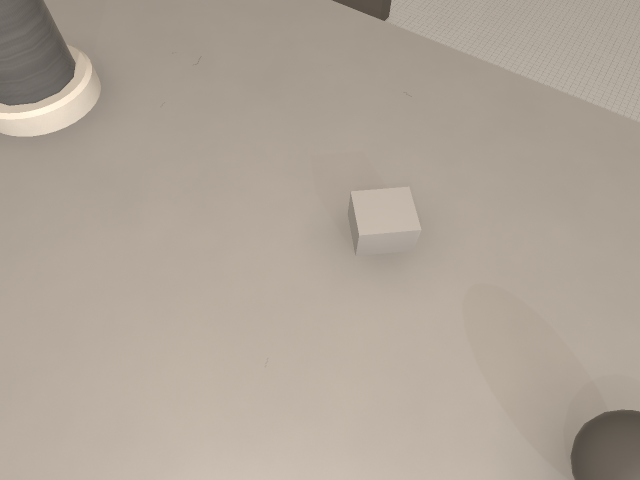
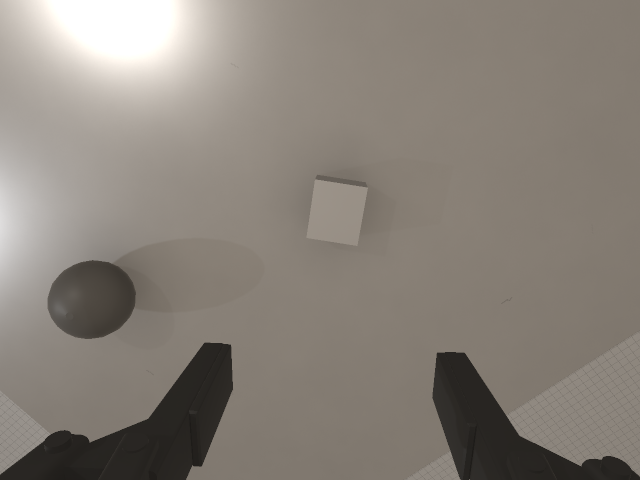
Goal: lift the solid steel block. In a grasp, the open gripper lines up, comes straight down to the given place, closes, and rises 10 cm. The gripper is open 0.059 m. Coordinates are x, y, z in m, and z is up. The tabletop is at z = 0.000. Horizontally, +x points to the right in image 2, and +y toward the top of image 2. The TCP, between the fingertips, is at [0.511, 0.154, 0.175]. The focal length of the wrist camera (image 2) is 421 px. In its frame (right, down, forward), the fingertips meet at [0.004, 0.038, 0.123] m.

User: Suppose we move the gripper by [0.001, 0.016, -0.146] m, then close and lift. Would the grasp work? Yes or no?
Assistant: No
